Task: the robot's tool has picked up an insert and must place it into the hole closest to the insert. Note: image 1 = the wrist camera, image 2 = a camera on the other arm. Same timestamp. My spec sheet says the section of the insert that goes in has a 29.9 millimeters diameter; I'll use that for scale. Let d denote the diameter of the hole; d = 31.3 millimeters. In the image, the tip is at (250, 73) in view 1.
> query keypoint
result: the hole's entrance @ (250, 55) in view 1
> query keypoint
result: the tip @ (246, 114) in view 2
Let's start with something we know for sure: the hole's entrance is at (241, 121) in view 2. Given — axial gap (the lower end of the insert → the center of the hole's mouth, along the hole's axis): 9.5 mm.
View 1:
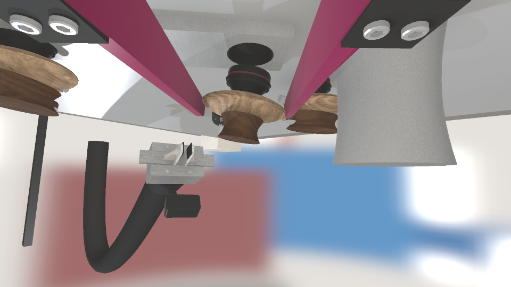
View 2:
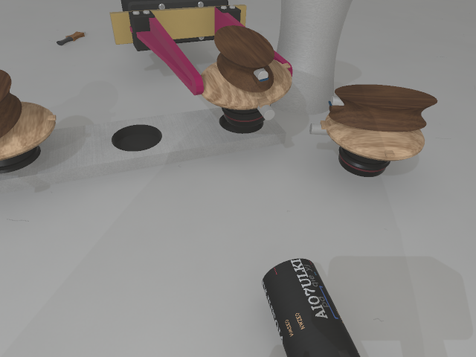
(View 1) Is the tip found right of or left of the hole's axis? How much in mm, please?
0 mm
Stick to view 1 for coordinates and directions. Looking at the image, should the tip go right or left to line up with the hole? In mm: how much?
0 mm
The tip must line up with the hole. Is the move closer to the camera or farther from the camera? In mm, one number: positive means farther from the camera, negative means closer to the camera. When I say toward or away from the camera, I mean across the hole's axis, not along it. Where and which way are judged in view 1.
-7
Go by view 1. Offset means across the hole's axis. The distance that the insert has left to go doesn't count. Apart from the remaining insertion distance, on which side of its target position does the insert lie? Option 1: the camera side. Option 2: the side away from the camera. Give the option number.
2
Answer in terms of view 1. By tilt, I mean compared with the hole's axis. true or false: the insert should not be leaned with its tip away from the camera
false
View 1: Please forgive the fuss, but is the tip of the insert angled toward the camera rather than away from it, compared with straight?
Yes
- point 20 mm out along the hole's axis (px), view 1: (249, 84)
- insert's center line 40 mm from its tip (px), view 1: (240, 129)
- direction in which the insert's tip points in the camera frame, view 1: [0.16, -0.99, 0.05]
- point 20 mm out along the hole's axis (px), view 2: (242, 95)
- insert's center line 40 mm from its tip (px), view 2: (243, 57)
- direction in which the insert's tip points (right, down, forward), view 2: [0.06, 0.68, 0.73]
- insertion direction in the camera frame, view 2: [-0.05, 0.76, 0.64]
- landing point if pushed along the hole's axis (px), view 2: (245, 126)
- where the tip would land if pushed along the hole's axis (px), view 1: (250, 60)
